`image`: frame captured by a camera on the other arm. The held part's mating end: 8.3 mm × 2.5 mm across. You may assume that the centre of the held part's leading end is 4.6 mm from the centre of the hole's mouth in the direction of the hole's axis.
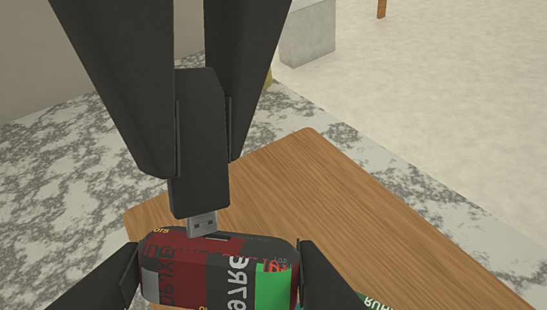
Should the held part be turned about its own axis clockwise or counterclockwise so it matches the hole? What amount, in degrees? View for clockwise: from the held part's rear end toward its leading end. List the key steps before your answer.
Across its leading end, its midline runs from (187, 237) to (217, 229)
Matched to the hole, that would run from (188, 232) to (217, 234)
So it's rolled about 40° counterclockwise
Final answer: 40° clockwise
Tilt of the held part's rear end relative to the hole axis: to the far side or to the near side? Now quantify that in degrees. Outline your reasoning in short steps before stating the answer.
Leading end at (202, 233)
30 mm back along its center line: (193, 121)
If it were straight, that would be at (201, 119)
The difference has a component of 1.2 px to the near side
At about 0.64 px/mm, that's 1.2 / 0.64 = 1.9 mm
Its rear end leans asin(1.9 / 30) = 4° that way, so its leading end points to the far side
Final answer: 4° to the near side
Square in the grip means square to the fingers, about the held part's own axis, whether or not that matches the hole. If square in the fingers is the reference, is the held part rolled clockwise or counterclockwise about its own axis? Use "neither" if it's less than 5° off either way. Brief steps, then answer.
Across its leading end, its midline runs from (187, 237) to (217, 229)
Square in the fingers, that would run from (190, 240) to (214, 227)
So it's rolled about 23° clockwise
Final answer: Clockwise
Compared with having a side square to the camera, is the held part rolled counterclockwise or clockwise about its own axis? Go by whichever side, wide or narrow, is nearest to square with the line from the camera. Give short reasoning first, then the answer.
Across its leading end, its midline runs from (187, 237) to (217, 229)
Square to the camera, that would run from (186, 235) to (218, 231)
So it's rolled about 17° counterclockwise
Final answer: Counterclockwise
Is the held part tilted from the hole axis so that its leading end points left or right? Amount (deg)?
3° right
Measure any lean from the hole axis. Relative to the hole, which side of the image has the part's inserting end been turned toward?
Right
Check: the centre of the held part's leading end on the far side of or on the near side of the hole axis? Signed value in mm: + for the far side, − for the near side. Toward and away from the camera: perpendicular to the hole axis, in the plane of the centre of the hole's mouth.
-6.6
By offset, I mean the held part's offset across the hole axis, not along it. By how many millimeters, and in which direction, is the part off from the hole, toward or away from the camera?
6.6 mm toward the camera
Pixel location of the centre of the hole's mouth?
(216, 236)
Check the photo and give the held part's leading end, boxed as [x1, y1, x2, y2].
[187, 228, 218, 239]
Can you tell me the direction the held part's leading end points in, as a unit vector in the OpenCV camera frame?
[0.01, 0.95, 0.31]
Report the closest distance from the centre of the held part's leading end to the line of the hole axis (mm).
7.5
